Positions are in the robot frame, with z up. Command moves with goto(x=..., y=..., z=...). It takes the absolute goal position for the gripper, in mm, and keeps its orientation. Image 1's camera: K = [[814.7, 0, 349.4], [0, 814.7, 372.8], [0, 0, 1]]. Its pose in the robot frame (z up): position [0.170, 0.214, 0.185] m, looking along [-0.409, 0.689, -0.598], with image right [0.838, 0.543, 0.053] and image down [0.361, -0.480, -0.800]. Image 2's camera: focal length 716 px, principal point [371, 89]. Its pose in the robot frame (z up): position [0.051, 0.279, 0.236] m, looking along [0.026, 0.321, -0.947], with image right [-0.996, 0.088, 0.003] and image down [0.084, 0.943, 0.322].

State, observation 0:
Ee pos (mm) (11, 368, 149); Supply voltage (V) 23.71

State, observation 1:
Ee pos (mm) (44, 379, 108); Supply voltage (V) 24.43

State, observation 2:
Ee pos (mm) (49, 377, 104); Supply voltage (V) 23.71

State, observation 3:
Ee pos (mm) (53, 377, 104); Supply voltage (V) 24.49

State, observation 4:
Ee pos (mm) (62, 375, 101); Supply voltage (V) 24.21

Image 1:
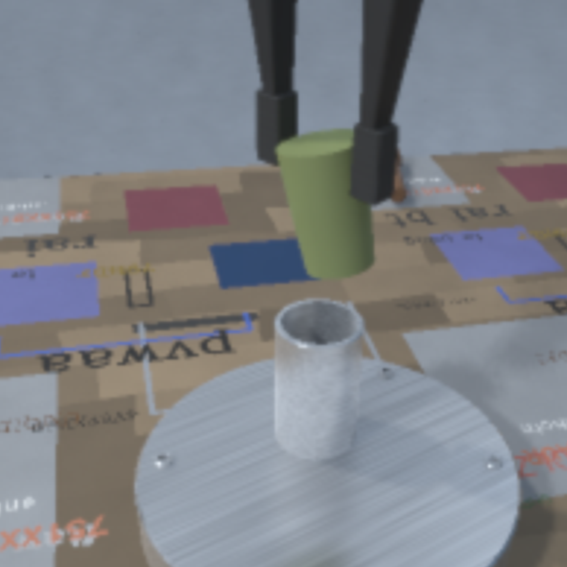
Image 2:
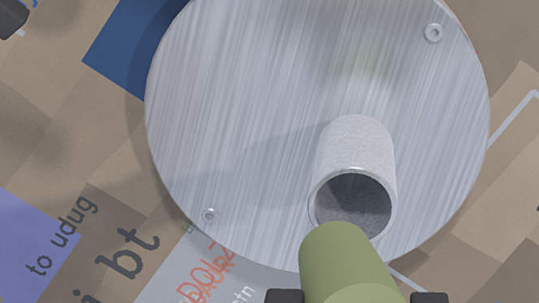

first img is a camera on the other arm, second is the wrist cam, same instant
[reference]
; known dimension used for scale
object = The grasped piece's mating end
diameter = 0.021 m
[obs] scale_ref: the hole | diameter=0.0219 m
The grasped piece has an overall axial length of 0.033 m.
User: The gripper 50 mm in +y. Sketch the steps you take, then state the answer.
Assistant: Now at (62, 375, 101)
Move by (0, 50, 0)
x: 62 + 0 = 62
y: 375 + 50 = 425
z: 101 + 0 = 101
Final answer: goto(x=62, y=425, z=101)

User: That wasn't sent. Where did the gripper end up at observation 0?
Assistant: (11, 368, 149)
